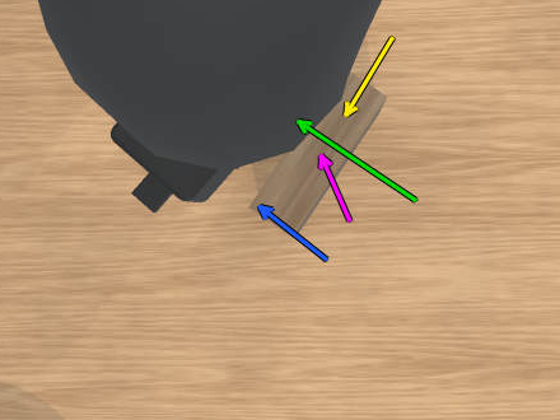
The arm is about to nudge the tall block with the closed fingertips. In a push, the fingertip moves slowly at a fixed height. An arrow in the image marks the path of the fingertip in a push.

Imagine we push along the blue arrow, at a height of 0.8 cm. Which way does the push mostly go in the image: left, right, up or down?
left

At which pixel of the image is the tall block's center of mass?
[318, 157]

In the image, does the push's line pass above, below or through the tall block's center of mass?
Below it

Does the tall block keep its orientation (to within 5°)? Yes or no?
No
